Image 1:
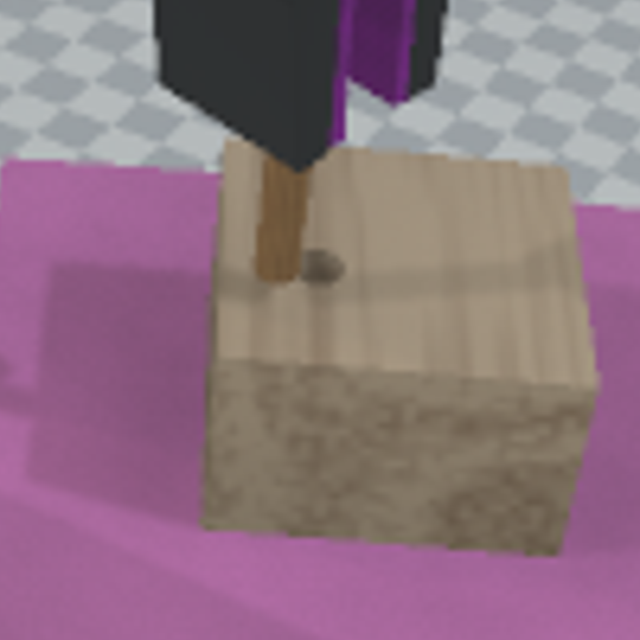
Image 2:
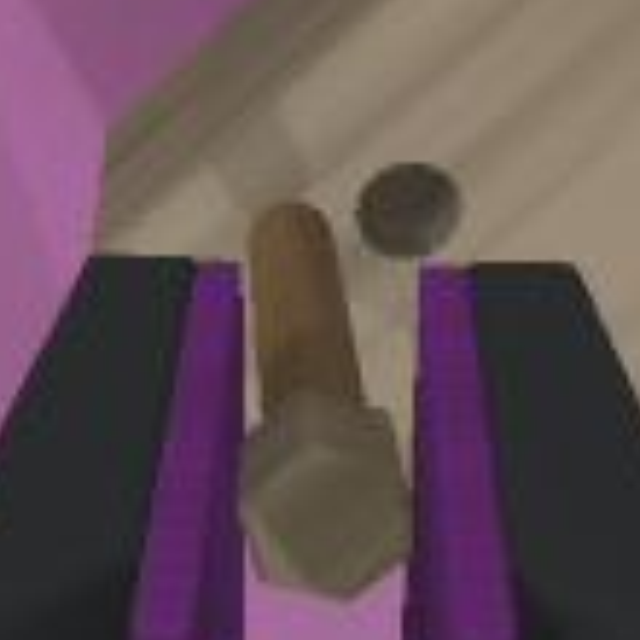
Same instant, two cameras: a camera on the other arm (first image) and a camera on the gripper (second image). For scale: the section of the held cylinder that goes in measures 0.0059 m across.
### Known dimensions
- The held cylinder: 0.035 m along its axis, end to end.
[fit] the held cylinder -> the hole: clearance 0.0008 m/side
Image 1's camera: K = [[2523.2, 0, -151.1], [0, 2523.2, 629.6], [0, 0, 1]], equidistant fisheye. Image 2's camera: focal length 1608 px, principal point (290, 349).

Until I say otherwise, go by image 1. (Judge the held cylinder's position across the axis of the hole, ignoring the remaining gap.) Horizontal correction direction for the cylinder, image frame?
right
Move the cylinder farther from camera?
Yes
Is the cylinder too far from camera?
No
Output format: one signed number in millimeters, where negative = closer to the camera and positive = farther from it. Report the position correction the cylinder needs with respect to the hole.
6.9
